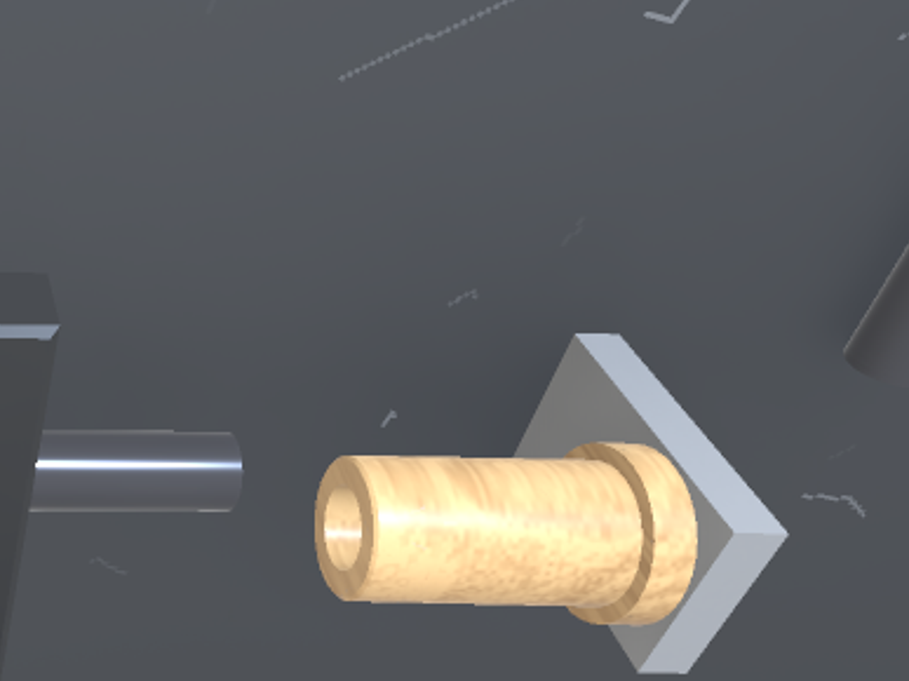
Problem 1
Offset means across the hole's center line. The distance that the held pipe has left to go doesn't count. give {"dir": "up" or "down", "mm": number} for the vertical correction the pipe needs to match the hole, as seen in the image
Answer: {"dir": "down", "mm": 6}
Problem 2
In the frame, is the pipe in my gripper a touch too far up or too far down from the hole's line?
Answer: up
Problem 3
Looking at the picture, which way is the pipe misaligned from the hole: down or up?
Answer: Up
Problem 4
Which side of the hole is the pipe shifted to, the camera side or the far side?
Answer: The far side, 7 mm.
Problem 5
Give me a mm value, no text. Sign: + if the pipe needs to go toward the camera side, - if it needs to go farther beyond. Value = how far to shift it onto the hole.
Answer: 7
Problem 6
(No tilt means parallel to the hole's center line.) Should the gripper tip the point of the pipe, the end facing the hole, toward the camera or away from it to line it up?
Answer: Toward the camera
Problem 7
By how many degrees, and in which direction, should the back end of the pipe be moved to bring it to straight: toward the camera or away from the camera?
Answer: 2°, away from the camera
